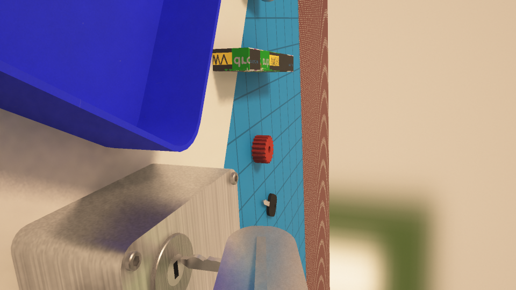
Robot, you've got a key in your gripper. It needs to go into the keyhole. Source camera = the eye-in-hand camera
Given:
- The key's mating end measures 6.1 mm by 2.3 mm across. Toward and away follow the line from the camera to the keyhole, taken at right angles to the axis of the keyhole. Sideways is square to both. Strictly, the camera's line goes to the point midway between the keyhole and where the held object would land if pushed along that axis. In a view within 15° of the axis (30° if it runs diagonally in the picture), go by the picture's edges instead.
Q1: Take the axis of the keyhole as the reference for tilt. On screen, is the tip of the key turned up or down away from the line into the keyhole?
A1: down

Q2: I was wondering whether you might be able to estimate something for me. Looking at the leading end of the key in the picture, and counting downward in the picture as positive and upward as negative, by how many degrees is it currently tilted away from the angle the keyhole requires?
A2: +2°

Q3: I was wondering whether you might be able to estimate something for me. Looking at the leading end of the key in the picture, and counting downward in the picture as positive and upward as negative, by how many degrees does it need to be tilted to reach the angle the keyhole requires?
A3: -2°

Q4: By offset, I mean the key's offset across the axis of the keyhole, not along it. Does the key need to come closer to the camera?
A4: Yes.

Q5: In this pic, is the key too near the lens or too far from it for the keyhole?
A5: Too far

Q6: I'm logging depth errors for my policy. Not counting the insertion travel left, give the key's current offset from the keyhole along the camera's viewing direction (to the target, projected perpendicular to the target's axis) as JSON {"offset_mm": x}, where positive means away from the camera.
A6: {"offset_mm": 3}

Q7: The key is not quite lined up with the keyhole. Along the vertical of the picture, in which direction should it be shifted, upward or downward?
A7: Downward

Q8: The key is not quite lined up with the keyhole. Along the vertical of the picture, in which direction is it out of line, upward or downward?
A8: Upward
